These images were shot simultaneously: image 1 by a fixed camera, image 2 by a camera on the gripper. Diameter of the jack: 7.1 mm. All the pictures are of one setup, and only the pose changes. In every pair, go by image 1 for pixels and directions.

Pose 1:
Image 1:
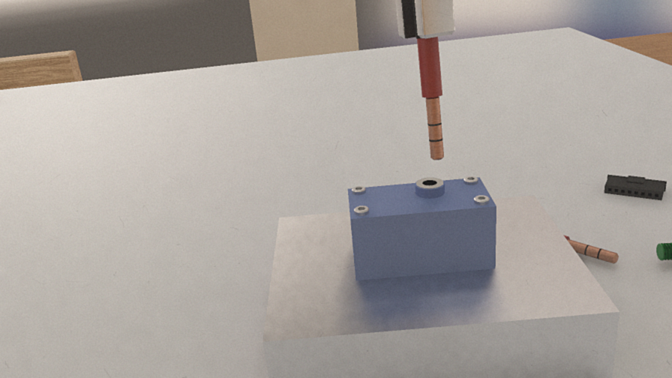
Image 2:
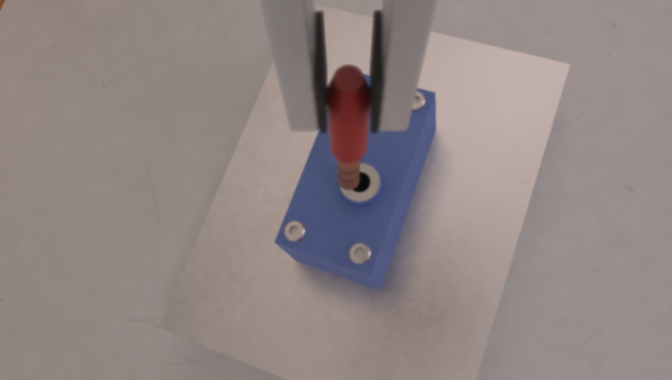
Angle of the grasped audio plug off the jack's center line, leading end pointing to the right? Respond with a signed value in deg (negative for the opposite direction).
3

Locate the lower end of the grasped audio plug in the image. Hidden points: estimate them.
(437, 159)

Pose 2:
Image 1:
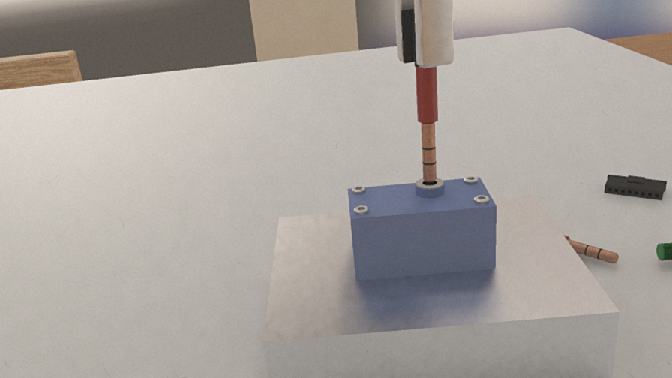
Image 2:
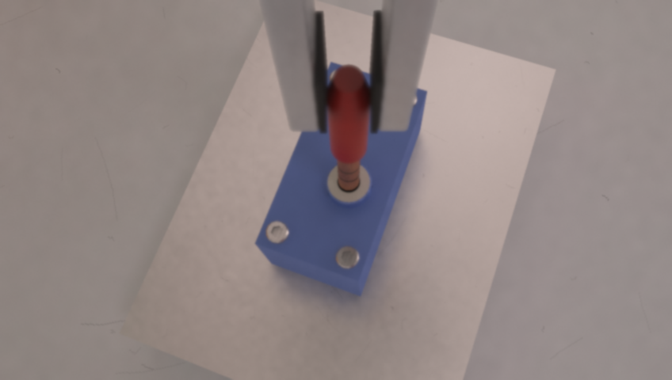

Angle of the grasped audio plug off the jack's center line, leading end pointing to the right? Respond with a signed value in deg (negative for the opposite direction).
0

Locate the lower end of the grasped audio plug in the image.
(429, 180)
